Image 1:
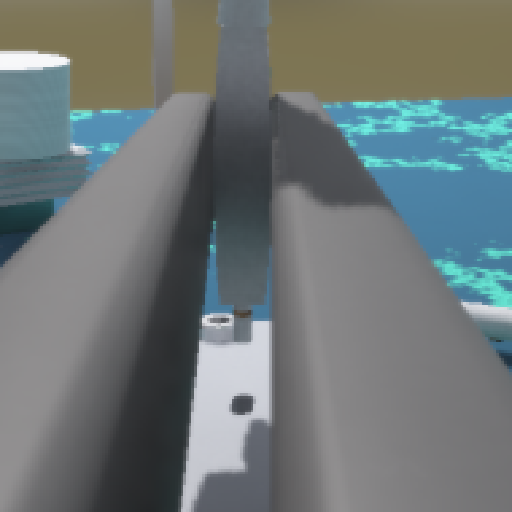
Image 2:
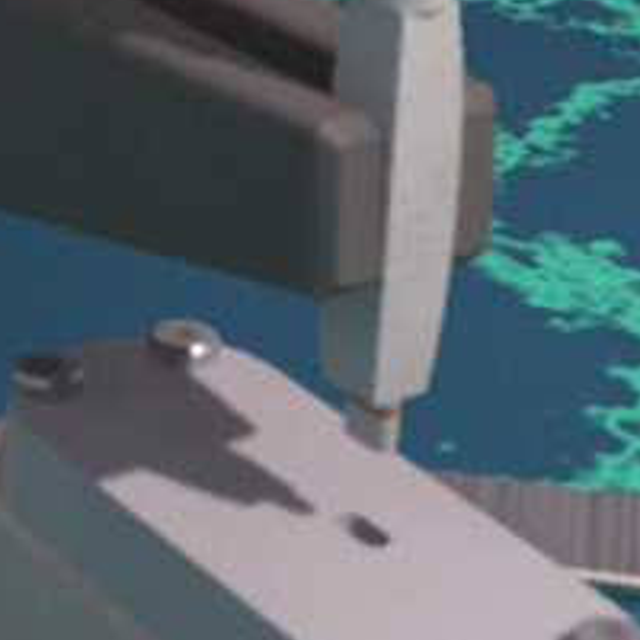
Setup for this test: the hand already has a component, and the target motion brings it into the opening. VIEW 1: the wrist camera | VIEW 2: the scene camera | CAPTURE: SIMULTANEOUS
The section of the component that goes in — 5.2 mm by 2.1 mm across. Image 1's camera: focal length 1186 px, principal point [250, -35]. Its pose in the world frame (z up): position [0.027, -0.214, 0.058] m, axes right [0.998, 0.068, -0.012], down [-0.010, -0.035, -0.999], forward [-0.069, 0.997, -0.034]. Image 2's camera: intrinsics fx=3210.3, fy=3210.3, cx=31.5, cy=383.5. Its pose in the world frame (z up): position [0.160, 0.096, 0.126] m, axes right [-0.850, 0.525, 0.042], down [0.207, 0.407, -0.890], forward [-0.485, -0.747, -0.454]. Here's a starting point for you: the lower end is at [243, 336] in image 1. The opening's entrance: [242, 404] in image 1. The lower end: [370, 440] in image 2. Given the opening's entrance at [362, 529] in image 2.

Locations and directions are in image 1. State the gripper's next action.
Twist the component 3° clockwise, as seen from its upper end. Then push it straight in.

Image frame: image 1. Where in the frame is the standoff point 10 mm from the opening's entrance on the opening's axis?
[241, 320]

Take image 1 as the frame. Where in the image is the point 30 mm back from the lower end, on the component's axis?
[243, 82]

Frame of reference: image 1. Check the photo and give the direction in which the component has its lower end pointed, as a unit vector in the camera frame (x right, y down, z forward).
[0.00, 1.00, 0.05]

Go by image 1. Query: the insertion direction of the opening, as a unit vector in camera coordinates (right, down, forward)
[0.01, 1.00, 0.03]

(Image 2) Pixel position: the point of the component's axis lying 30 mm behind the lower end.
[397, 82]

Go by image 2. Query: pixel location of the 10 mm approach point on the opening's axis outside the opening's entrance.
[373, 418]

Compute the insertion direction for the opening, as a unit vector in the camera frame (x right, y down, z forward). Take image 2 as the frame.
[-0.04, 0.89, 0.45]

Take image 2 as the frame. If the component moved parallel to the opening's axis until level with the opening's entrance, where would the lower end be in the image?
[360, 530]

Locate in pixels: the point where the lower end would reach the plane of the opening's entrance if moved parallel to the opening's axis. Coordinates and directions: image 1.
[243, 404]
